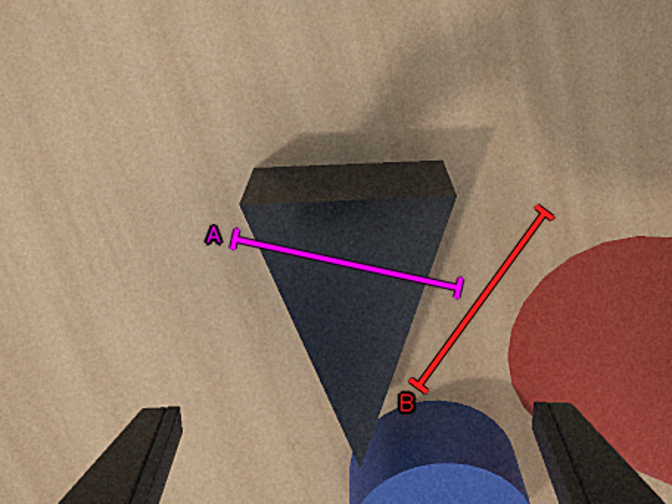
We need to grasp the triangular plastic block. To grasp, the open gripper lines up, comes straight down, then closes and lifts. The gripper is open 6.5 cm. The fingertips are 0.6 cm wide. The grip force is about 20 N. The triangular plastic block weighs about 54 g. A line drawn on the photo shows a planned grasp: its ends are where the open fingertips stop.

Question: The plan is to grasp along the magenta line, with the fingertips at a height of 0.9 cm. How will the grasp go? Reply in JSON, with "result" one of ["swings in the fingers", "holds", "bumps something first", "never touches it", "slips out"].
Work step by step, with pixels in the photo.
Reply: Open fingertips: (234, 239) and (458, 287)
Way in: clear.
The fingers overlap it by 1.9 cm from their tips.
Width at the pads: 3.8 cm
Once gripped, the pads press on it about 20° from head-on.
Weight: about 54 g
Center of mass: (352, 272), 0.2 cm horizontally from the middle of where it's gripped
The pads can hold that.
Answer: {"result": "holds"}
